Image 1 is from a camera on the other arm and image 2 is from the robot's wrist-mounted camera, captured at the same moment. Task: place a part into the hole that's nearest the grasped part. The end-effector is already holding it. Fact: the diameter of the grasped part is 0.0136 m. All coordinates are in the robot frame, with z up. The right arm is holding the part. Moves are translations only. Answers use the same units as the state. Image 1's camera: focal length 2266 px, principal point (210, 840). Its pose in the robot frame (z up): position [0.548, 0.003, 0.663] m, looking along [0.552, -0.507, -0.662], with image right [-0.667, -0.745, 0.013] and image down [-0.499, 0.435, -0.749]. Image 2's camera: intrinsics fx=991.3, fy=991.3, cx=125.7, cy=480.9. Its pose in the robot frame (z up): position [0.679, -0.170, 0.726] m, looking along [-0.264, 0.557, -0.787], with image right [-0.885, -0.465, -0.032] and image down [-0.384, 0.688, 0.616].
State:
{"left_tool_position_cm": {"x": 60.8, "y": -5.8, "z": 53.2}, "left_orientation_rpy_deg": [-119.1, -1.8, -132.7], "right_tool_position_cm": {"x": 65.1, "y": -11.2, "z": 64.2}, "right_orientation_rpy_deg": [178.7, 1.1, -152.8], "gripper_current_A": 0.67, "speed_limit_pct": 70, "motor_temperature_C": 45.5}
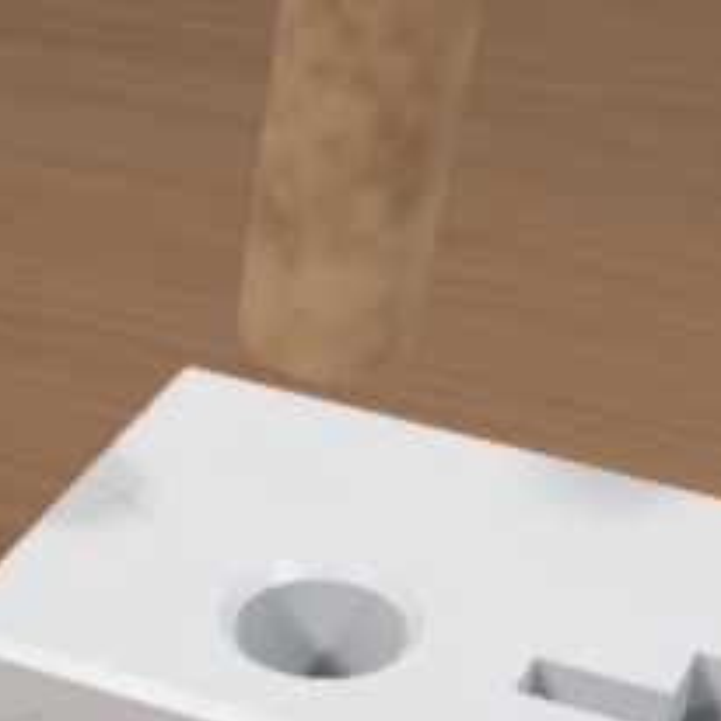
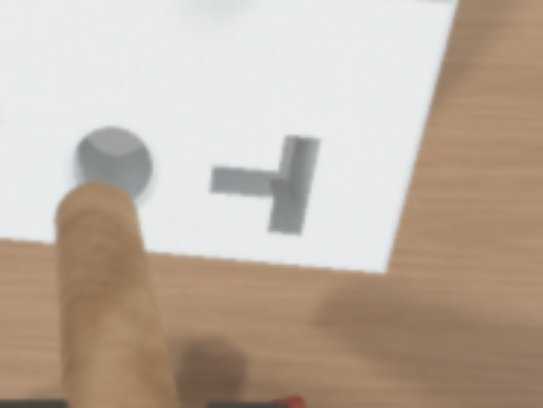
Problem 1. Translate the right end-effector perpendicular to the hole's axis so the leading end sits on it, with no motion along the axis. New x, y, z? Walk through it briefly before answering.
Now at {"x": 65.1, "y": -11.2, "z": 64.2}
Move by {"x": -0.2, "y": 0.0, "z": 0.0}
x: 65.1 - 0.2 = 64.9
y: -11.2 + 0.0 = -11.2
z: 64.2 + 0.0 = 64.2
So: {"x": 64.9, "y": -11.2, "z": 64.2}
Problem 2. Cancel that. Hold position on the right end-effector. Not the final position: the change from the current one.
{"x": 0.0, "y": 0.0, "z": 0.0}
